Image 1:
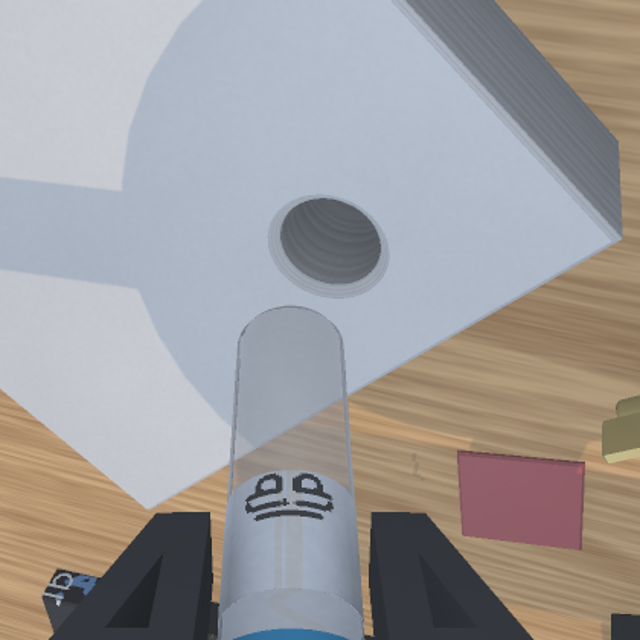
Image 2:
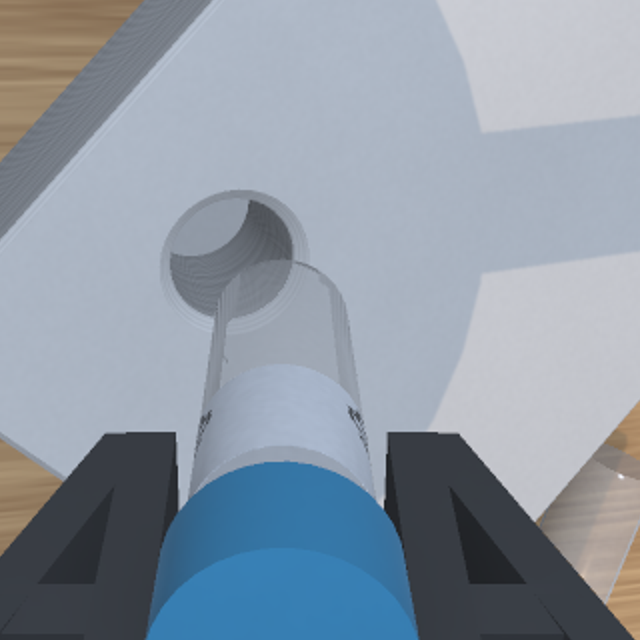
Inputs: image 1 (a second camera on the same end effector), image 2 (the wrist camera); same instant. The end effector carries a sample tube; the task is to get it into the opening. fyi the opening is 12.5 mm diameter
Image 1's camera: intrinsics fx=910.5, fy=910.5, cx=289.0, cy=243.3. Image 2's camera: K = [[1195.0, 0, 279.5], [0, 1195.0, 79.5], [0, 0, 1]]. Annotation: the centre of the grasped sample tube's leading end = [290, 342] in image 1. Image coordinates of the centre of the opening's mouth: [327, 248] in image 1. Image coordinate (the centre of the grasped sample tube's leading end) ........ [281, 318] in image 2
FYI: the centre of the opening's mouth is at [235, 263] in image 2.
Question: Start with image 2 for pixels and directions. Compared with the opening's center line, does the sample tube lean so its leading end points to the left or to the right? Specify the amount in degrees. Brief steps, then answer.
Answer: Leading end at [281, 318]
30 mm back along its center line: [281, 509]
If it were straight, that would be at [413, 509]
The difference has a component of 127.1 px to the left
At about 15.94 px/mm, that's 127.1 / 15.94 = 8.0 mm
Its rear end leans asin(8.0 / 30) = 15° that way, so its leading end points to the right
Final answer: 15 deg right

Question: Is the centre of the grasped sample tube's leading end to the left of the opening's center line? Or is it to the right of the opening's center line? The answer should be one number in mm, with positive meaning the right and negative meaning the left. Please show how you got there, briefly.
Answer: Leading end at [281, 318], opening at [235, 263]
Gap along the axis ≈ 16.5 mm
Pushed straight in, it lands at [236, 253]
Its miss has a component of 0.7 px to the right
Scale that way ≈ 10.03 px/mm
Offset = 0.7 / 10.03 = 0.1 mm
Final answer: +0.1

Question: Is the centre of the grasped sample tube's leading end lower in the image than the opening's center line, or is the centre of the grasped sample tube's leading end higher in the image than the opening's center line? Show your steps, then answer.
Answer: Leading end at [281, 318], opening at [235, 263]
Gap along the axis ≈ 16.5 mm
Pushed straight in, it lands at [236, 253]
Its miss has a component of 9.9 px toward the top of the picture
Scale that way ≈ 9.72 px/mm
Offset = 9.9 / 9.72 = 1.0 mm
Final answer: Higher

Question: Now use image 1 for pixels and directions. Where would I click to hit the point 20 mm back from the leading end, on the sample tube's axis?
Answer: [290, 494]

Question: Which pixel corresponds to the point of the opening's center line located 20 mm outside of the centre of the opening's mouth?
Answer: [282, 356]

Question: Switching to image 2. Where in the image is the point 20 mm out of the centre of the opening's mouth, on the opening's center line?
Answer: [291, 347]

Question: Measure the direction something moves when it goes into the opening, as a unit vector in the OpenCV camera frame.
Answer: [-0.27, -0.20, 0.94]

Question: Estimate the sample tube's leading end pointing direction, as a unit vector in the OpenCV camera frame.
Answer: [0.00, -0.18, 0.98]

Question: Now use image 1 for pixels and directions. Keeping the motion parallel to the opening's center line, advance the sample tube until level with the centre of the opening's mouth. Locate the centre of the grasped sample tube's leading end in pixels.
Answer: [326, 255]

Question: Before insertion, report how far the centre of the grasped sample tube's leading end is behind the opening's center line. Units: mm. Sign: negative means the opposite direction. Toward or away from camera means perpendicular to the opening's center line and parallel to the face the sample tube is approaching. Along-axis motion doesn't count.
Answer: +1.0

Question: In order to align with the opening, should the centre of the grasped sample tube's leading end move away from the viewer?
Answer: No
